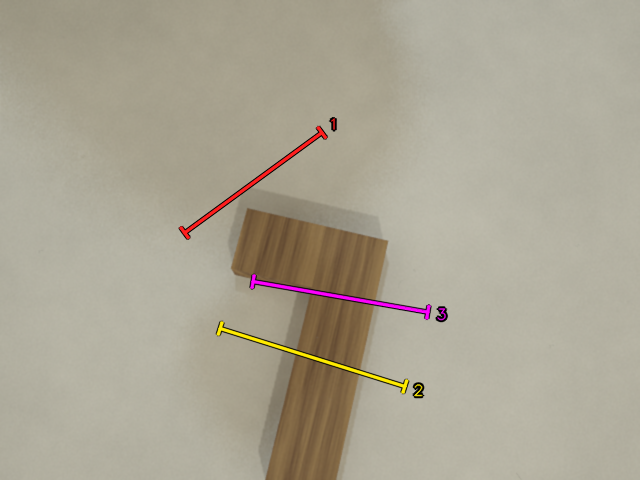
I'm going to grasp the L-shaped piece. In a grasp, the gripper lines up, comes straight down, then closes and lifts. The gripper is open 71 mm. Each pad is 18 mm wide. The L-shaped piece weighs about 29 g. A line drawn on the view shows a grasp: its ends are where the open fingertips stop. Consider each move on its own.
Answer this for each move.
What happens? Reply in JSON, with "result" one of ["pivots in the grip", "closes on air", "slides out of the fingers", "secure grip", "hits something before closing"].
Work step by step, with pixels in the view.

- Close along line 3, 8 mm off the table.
Open fingertips: (253, 281) and (427, 312)
Way in: a finger hits the L-shaped piece at (251, 273).
Answer: {"result": "hits something before closing"}

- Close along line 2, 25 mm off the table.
Open fingertips: (220, 328) and (404, 386)
Way in: clear.
Between the pads: nothing. They close 11 mm short of it.
Answer: {"result": "closes on air"}
